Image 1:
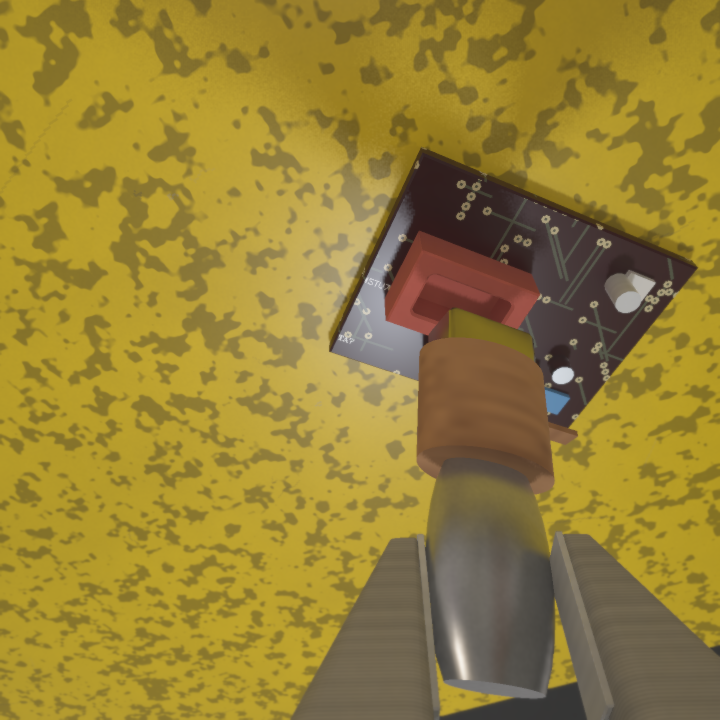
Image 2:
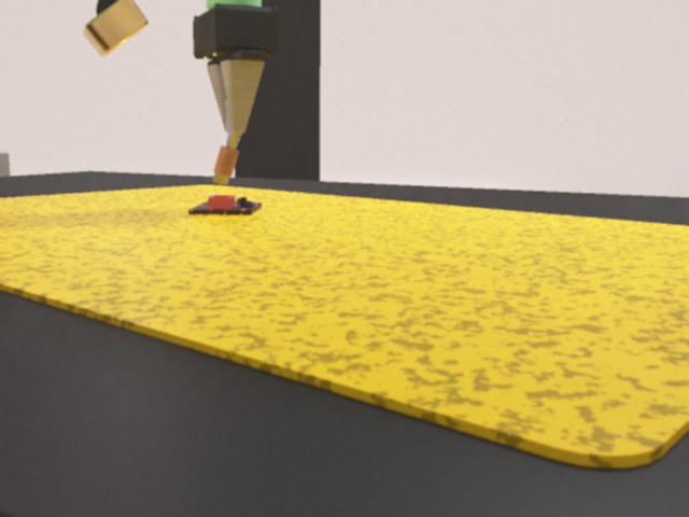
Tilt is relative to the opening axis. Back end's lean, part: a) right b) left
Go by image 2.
a
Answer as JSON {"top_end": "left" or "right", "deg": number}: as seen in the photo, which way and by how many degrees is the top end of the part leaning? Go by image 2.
{"top_end": "right", "deg": 18}
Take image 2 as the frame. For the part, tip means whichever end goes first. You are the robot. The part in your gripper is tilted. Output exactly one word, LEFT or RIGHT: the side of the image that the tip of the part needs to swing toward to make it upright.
RIGHT
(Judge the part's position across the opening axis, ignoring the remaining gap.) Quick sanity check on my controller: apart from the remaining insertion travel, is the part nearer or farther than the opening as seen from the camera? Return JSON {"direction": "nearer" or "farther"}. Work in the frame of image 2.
{"direction": "farther"}
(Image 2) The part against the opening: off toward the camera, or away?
away
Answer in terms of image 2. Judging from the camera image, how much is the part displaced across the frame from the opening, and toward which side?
1.5 mm toward the left
